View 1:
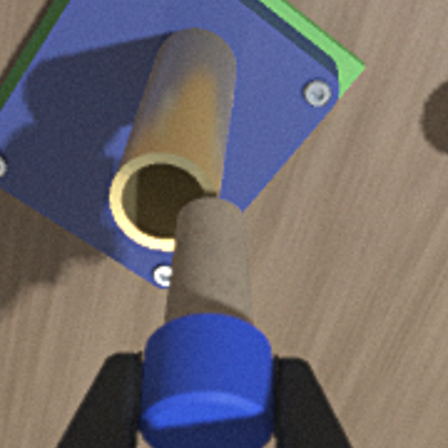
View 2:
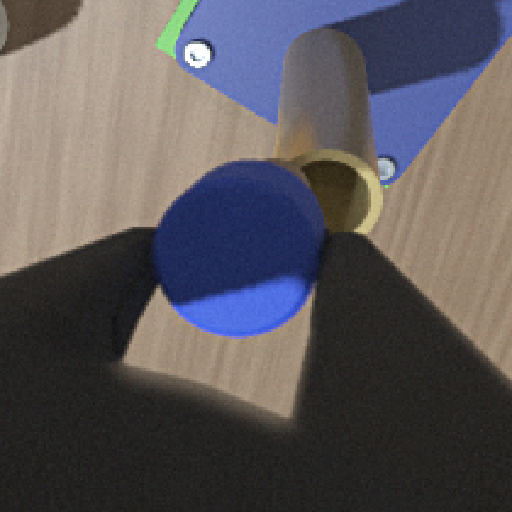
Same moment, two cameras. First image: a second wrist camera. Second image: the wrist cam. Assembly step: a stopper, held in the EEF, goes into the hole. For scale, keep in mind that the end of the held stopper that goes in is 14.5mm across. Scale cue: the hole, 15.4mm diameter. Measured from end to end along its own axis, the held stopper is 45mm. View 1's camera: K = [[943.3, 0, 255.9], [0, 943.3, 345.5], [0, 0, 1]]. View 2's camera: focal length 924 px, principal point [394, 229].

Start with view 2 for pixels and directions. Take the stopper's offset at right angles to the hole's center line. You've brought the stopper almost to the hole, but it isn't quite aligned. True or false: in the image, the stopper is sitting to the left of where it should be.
True
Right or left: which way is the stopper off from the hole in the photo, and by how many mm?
Left, 9 mm
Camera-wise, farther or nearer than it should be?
Nearer
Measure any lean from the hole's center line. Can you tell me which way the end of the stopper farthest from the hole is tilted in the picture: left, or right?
Left
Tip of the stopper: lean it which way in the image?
Left
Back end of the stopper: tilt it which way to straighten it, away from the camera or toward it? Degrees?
Away from the camera, 16°
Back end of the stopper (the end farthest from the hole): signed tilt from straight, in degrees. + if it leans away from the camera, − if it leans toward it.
-16°
